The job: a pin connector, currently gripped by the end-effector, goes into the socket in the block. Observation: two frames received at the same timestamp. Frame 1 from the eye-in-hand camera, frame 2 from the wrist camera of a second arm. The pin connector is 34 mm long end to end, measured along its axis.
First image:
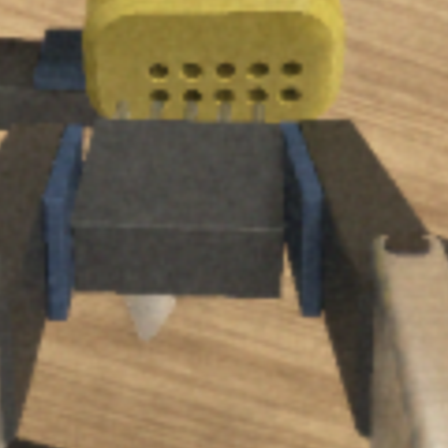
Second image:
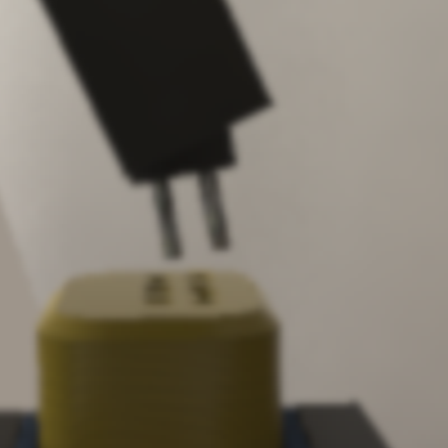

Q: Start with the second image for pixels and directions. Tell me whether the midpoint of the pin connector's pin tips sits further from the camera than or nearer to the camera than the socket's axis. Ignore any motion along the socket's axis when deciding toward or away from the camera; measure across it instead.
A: nearer

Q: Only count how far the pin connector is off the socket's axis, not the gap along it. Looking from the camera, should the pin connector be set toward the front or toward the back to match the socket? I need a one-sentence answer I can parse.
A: It should be set toward the back.

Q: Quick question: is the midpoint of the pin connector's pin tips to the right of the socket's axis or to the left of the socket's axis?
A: right

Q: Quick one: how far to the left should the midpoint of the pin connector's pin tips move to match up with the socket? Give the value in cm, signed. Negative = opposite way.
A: 0.18

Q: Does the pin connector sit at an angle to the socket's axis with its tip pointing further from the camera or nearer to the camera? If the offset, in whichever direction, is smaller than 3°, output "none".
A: further

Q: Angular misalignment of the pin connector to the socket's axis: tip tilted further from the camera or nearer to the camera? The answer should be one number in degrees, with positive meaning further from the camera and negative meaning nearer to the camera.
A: 4.0
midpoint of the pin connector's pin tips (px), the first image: (190, 121)
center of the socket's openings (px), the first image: (224, 84)
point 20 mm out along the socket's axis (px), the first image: (230, 174)
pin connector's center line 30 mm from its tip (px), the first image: (178, 244)
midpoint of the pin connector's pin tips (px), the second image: (194, 237)
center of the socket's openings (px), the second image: (179, 288)
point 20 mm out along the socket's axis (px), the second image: (176, 115)
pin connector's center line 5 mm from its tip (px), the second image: (186, 193)
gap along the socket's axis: 0.66 cm
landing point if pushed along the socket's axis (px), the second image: (195, 294)
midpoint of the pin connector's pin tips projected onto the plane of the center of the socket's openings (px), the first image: (190, 93)

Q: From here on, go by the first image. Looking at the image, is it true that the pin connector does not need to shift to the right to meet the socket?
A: No

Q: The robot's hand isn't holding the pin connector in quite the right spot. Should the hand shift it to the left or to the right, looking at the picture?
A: It should shift it to the right.
